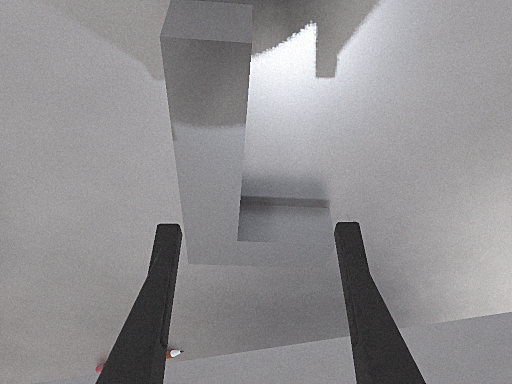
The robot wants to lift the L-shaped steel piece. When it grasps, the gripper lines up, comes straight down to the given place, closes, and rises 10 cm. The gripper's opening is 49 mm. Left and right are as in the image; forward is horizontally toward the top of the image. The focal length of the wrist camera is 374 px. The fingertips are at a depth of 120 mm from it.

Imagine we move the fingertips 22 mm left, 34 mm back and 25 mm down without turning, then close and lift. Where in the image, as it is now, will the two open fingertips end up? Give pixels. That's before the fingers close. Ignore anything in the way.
(150, 225) and (263, 224)

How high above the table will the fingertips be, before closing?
29 mm

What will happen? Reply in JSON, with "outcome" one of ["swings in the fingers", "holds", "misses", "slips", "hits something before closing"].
{"outcome": "misses"}
